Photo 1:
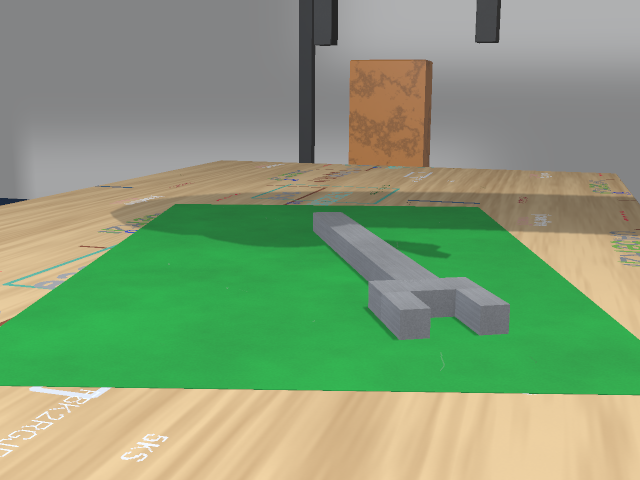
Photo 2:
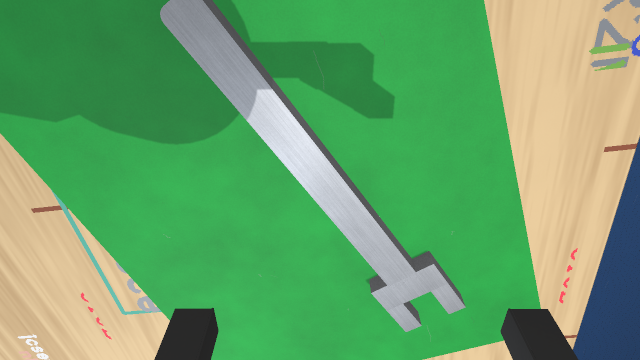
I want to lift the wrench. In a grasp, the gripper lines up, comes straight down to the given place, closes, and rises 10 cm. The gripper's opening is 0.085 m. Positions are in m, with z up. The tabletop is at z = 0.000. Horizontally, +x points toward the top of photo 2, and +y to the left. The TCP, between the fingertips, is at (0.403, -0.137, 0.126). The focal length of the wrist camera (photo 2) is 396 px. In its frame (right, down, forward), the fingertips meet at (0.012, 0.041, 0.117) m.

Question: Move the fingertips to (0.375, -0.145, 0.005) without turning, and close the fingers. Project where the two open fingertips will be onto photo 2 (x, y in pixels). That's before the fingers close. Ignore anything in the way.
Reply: (285, 183) and (428, 183)

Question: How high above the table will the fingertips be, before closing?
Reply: 0.005 m

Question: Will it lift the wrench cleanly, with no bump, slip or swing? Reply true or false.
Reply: false

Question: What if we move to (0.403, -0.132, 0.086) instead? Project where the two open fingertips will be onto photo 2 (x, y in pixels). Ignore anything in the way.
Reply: (227, 234) and (451, 234)

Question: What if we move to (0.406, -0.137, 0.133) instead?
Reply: (208, 331) and (516, 332)
